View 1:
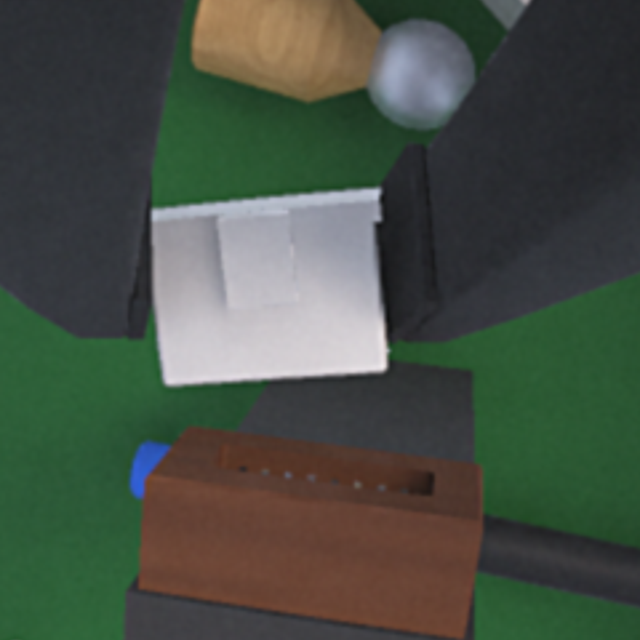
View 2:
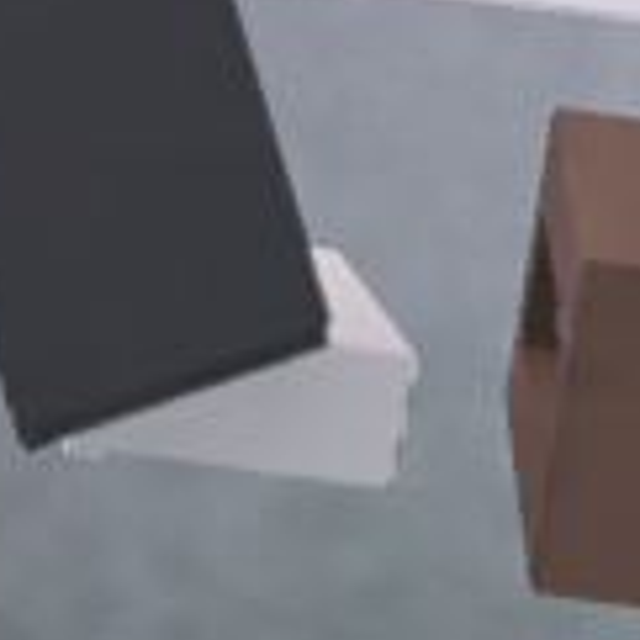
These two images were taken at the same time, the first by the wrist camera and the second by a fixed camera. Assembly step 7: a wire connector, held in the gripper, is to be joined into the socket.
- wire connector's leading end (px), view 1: (277, 368)
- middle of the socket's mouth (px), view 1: (323, 469)
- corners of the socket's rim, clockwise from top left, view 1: (221, 443), (435, 471), (433, 497), (205, 466)
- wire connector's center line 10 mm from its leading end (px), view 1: (266, 274)
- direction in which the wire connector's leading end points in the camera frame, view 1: [0.16, 0.92, 0.35]
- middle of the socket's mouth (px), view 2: (541, 334)
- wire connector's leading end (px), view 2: (364, 367)
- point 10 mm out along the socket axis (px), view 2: (363, 308)
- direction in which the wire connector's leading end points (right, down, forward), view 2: [0.95, 0.17, 0.25]
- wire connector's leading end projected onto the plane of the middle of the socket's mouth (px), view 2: (541, 392)
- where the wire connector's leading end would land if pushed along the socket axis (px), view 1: (270, 457)

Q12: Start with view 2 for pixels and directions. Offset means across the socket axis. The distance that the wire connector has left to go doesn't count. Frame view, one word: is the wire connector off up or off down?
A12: down

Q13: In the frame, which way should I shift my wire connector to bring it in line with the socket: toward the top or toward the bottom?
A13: top

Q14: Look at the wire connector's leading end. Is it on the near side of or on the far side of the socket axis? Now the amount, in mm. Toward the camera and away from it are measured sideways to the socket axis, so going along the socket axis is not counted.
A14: 5.3 mm to the near side

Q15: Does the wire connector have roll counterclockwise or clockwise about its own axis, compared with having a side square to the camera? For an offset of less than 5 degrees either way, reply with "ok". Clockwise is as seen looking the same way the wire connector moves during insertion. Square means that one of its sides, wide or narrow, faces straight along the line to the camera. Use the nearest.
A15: clockwise

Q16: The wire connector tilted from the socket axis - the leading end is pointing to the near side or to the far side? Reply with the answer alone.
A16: far side

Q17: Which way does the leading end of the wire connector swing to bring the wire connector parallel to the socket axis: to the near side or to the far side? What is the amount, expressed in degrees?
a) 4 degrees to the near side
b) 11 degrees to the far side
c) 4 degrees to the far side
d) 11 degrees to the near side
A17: d

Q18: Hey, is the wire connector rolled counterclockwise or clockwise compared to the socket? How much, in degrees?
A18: 3 degrees counterclockwise

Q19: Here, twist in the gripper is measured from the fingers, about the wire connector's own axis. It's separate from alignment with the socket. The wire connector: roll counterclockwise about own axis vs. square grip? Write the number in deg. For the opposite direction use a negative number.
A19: -15
